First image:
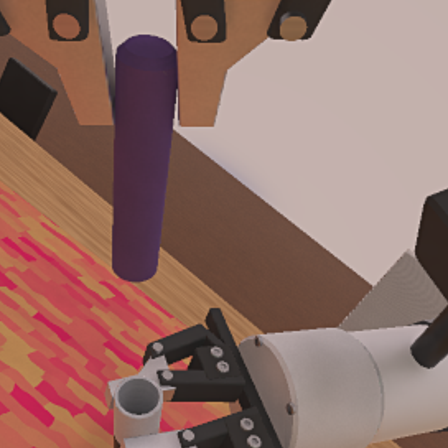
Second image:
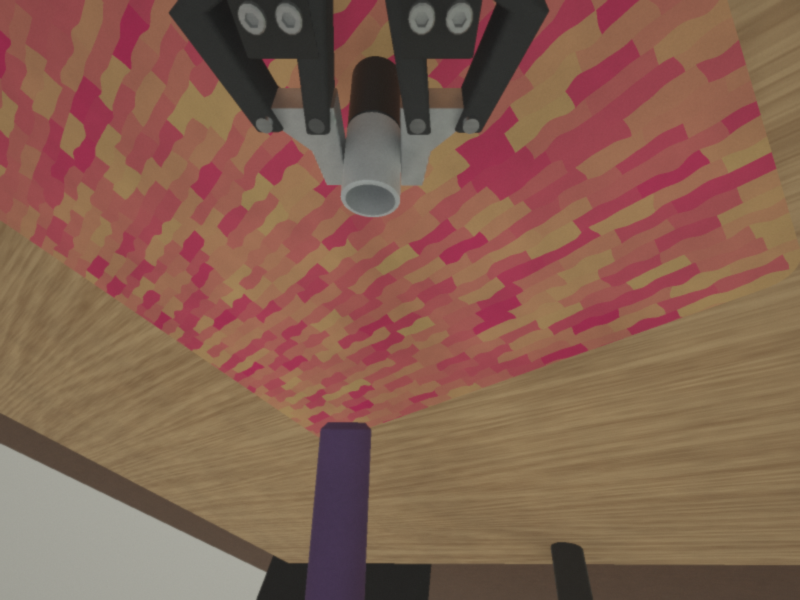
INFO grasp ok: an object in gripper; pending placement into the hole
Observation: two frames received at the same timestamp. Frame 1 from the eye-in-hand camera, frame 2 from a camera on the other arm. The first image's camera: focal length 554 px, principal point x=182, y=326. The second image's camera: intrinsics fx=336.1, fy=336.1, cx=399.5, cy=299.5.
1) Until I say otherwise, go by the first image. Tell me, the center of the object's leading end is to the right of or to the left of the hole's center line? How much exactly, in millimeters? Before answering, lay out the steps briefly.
Leading end at x=134, y=269, hole at x=138, y=396
Gap along the axis ≈ 65.9 mm
Pushed straight in, it lands at x=129, y=390
Its miss has a component of 9.9 px to the left
Scale that way ≈ 2.66 px/mm
Offset = 9.9 / 2.66 = 3.7 mm
Answer: 3.7 mm left

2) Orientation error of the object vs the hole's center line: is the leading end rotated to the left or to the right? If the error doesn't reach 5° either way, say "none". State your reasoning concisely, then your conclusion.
Leading end at x=134, y=269
50 mm back along its center line: x=144, y=108
If it were straight, that would be at x=141, y=107
The difference has a component of 3.4 px to the right
At about 4.67 px/mm, that's 3.4 / 4.67 = 0.7 mm
Its back end leans asin(0.7 / 50) = 1° that way, so its leading end points to the left
Answer: none

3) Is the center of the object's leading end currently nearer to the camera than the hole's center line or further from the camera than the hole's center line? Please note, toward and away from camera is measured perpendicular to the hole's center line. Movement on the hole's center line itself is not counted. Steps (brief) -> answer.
The first image: leading end at x=134, y=269, hole at x=138, y=396
The second image: leading end at x=346, y=422, hole at x=370, y=200
Let g be the gap along the axis, d the offset away from the first image's camera, and s the offset to the right in the first image
s ≈ -3.7 mm
In the first image it looks 35.7 mm out along the axis: 0.51 g + 0.86 d + 0.01 s = 35.7
In the second image it looks 55.2 mm out along the axis: 0.81 g - 0.1 d - 0.58 s = 55.2
Solving: g = 65.8 mm, d = 2.5 mm
Answer: Further
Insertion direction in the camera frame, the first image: [-0.10, 0.62, 0.78]
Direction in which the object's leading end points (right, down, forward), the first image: [-0.11, 0.61, 0.78]
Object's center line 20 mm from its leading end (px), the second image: x=340, y=512
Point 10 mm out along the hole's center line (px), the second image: x=368, y=228
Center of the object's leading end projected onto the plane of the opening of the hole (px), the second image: x=361, y=206

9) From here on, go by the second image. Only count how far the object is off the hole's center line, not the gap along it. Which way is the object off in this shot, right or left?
It's off to the left.

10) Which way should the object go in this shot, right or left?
It should go right.
